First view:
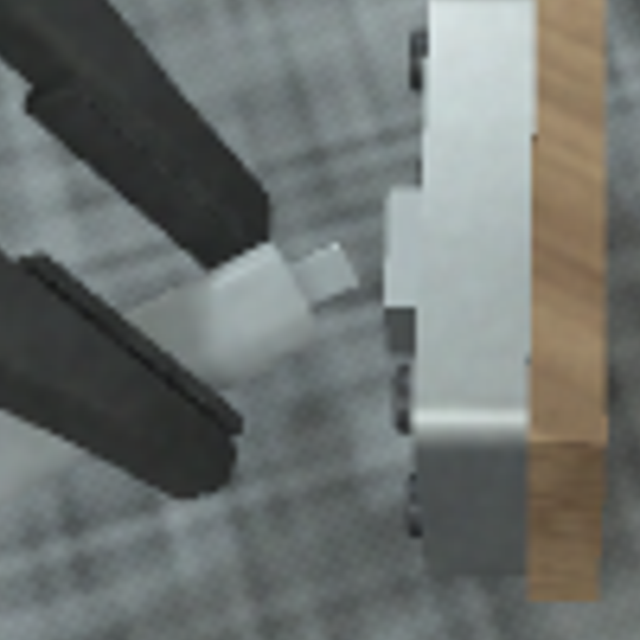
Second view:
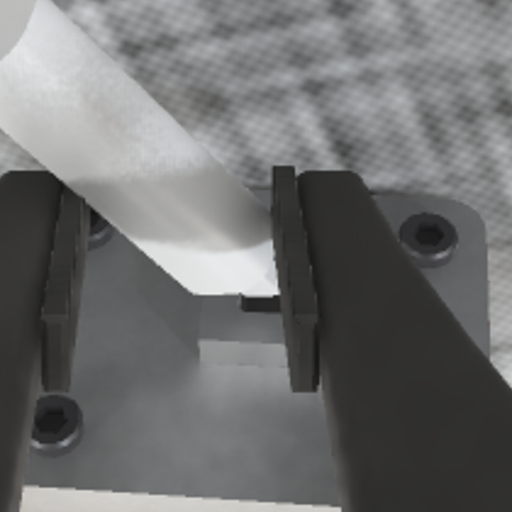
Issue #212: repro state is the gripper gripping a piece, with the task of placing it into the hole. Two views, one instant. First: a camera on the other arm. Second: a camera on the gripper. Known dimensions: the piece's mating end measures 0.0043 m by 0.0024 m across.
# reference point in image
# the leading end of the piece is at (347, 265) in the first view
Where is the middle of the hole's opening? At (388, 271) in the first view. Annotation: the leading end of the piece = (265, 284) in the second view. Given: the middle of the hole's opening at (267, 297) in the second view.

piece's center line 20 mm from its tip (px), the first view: (140, 370)
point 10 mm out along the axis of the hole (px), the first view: (275, 270)
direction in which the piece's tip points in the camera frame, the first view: [0.85, -0.41, 0.33]
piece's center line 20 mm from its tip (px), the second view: (130, 161)
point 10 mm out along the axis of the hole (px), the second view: (266, 229)
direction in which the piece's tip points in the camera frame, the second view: [0.57, 0.58, 0.58]
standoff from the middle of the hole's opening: 3.6 mm
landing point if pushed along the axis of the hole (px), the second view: (266, 307)
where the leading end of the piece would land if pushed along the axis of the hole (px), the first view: (388, 266)

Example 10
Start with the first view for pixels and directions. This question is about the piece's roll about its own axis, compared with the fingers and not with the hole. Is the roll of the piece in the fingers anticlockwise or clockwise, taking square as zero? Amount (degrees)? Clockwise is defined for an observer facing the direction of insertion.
clockwise, 21 degrees

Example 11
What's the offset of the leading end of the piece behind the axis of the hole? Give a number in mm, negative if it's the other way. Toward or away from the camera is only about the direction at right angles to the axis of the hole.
-1.0

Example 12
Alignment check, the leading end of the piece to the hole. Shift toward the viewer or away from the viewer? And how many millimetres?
away, 1.0 mm

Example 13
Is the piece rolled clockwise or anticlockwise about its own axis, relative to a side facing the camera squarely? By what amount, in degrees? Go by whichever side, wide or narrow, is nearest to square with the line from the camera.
Hard to tell from this view: probably between 44 degrees clockwise and 17 degrees anticlockwise. I'd look again from closer, or from another side.

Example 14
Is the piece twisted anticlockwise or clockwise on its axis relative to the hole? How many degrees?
clockwise, 15 degrees

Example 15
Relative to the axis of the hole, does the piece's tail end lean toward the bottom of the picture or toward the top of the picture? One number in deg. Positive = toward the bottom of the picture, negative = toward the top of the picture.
27

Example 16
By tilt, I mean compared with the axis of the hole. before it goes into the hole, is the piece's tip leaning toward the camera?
no

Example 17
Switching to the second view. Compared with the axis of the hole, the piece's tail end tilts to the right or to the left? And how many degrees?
left, 32 degrees

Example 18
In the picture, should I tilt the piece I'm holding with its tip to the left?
Yes
